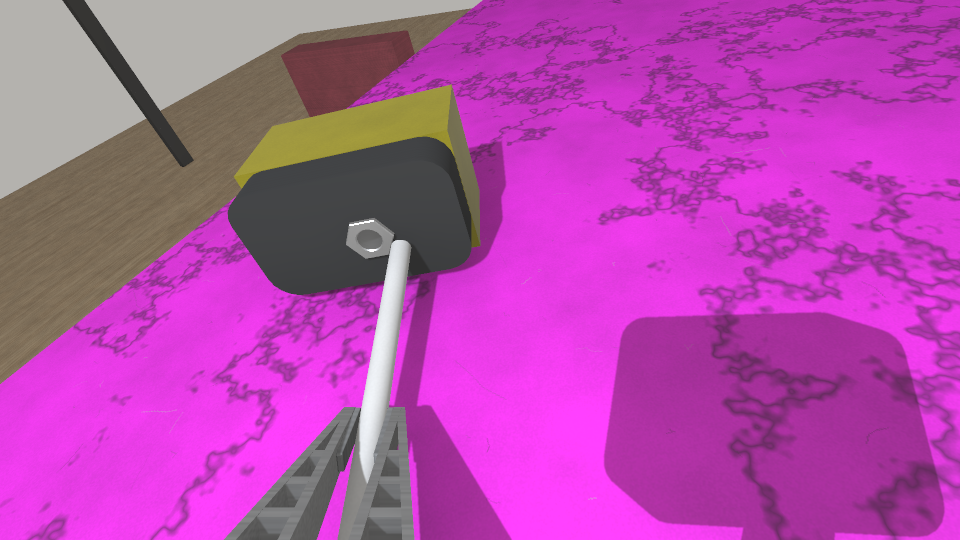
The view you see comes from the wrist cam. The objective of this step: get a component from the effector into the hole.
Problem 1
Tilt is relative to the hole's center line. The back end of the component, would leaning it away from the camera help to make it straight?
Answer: No
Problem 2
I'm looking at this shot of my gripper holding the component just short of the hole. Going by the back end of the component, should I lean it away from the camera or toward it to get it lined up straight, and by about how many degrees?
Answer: Toward the camera, 6.4°
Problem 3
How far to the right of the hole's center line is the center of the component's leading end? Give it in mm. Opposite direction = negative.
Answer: 12.9
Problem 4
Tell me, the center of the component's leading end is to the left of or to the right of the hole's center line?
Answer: Right
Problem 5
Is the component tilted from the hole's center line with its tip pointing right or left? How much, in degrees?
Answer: Left, 1.4°
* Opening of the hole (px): (369, 240)
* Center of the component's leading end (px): (401, 246)
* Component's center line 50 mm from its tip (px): (384, 352)
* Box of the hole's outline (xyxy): [356, 230, 382, 250]
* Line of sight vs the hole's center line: 39.2°
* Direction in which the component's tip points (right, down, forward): [0.00, -0.73, 0.68]
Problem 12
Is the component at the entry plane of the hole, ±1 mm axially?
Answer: Yes
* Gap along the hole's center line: 0.6 mm
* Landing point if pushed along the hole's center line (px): (401, 246)
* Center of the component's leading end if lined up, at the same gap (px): (369, 241)
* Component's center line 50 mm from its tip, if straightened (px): (383, 341)
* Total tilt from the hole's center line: 6.6°
